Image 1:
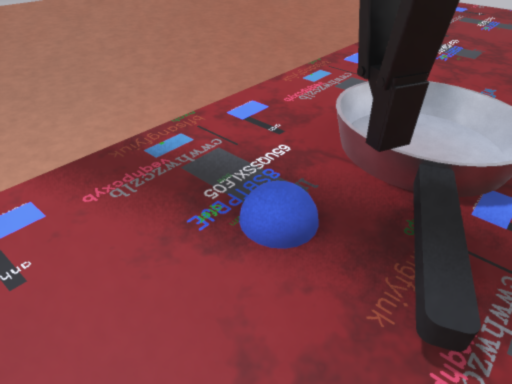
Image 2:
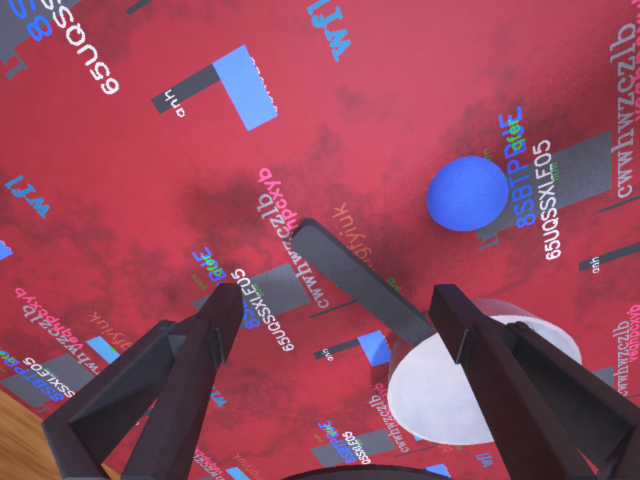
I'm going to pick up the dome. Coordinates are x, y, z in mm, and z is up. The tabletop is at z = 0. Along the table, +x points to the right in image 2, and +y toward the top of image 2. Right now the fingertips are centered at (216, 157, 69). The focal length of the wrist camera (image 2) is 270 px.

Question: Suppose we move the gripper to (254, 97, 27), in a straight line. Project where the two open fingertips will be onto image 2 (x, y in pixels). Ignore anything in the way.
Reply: (315, 328) and (446, 329)

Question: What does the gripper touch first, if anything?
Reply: The pan

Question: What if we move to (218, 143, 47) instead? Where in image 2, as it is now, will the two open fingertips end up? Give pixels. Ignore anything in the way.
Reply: (258, 295) and (418, 296)

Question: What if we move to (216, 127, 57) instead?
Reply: (253, 326) and (415, 327)

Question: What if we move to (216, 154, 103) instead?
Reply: (223, 352) and (458, 353)

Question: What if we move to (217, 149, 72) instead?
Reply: (246, 314) and (432, 314)

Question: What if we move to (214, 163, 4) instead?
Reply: (261, 239) and (397, 240)

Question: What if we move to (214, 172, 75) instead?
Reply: (232, 280) and (436, 281)

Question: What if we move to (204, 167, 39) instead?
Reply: (235, 256) and (397, 257)
